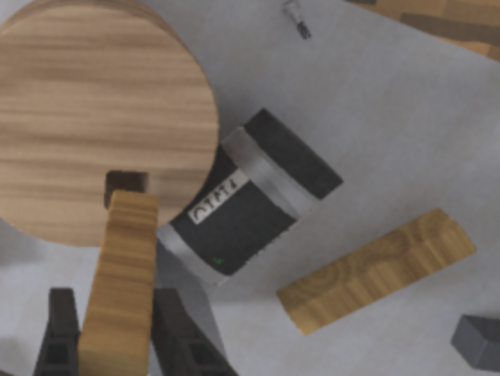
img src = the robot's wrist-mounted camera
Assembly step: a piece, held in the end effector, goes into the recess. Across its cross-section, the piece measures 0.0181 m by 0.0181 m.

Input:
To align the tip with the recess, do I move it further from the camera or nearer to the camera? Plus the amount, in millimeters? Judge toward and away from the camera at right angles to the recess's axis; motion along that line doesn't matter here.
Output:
4.1 mm nearer
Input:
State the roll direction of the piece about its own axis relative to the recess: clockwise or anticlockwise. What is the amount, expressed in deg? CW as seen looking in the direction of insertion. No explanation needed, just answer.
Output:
0°
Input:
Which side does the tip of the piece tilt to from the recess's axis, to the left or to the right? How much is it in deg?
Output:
9° right
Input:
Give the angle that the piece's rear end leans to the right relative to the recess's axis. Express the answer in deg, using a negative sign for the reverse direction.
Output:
-9
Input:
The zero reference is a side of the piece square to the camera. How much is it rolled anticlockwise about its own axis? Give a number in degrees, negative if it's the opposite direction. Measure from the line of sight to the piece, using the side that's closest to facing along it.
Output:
3
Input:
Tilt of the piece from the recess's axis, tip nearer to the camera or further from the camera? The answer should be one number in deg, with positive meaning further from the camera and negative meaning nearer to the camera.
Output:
2
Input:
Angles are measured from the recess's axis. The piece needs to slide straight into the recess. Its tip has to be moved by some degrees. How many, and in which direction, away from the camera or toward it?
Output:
2 degrees, toward the camera.
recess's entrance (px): [127, 191]
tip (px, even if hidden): [134, 211]
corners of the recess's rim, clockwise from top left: [105, 169], [153, 172], [149, 213], [103, 210]
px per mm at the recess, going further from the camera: 2.2
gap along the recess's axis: 9.5 mm
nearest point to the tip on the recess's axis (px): [129, 203]
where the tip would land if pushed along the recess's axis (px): [132, 199]
